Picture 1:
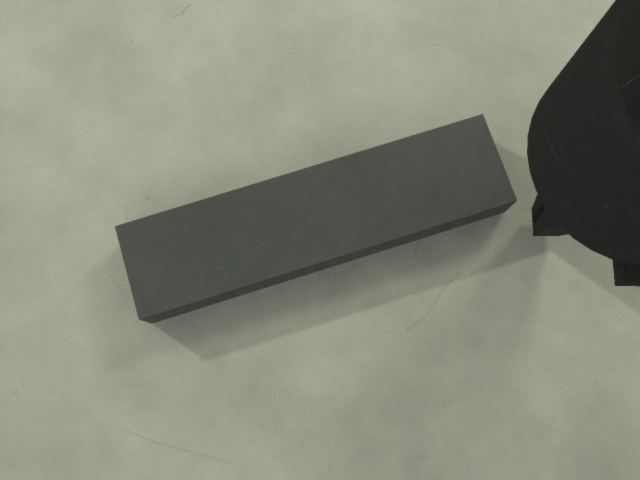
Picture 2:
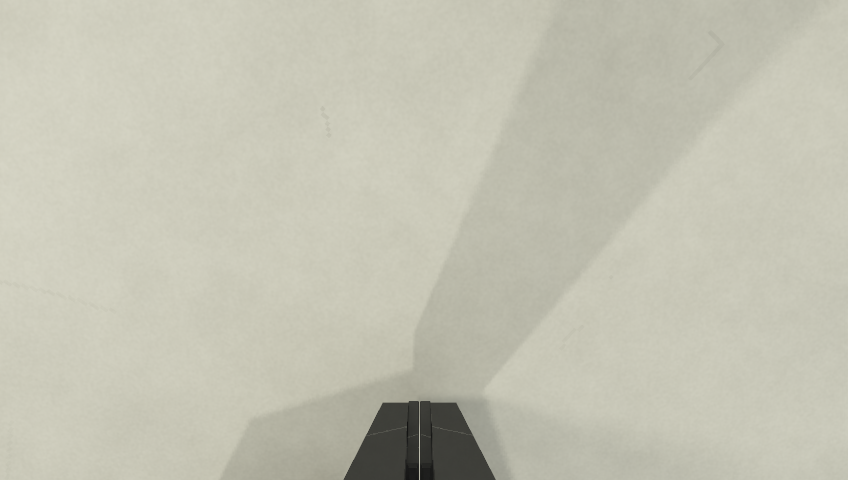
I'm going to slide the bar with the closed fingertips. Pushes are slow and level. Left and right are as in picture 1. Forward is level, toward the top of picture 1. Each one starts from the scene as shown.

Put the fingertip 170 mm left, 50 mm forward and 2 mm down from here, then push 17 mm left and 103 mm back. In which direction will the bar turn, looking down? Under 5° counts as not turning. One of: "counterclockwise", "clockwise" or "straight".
counterclockwise

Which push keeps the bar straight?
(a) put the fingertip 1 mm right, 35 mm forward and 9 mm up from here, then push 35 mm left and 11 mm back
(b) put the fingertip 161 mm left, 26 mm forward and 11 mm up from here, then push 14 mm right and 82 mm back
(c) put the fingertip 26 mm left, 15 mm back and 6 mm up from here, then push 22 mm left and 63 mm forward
(a)

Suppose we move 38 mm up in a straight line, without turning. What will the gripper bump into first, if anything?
Nothing
